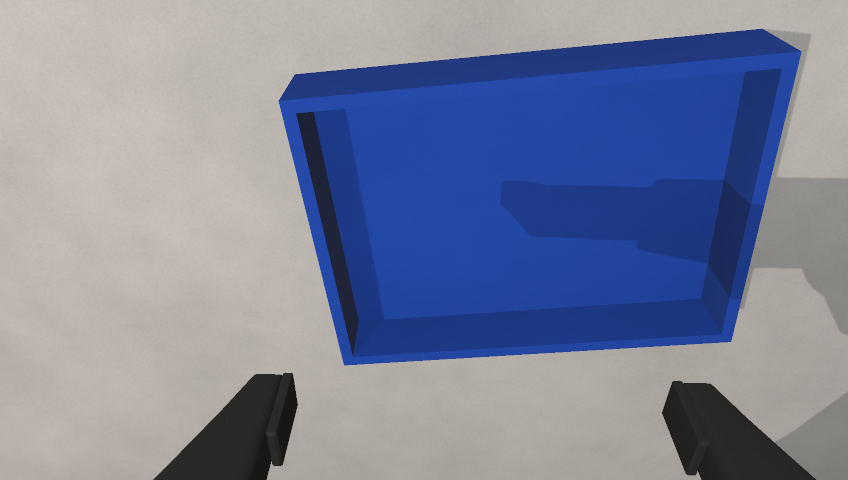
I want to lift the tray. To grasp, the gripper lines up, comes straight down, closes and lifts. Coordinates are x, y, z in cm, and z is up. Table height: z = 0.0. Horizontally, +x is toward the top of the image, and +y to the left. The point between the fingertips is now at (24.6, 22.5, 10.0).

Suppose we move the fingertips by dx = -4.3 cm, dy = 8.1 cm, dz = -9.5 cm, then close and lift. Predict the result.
A finger hits the tray on the way in.

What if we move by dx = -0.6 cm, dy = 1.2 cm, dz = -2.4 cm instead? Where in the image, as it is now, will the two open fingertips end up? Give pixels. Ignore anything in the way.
(266, 326) and (572, 332)

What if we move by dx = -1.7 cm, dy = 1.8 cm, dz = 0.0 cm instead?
(218, 442) and (559, 450)

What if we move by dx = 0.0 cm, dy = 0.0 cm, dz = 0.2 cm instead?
(294, 394) and (668, 401)

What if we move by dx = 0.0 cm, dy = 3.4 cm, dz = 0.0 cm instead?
(119, 385) and (486, 393)
